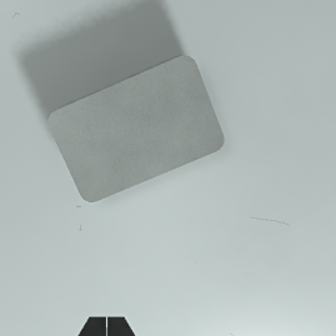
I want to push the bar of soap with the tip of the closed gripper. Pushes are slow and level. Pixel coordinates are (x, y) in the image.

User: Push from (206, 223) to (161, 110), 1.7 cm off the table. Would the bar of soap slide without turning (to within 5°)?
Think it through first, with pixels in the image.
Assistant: In the image, it goes mostly up.
The center of mass is at (135, 128).
The push's line passes right of the center of mass.
Pushing up, right of the center of mass, turns it counterclockwise.
Answer: No.
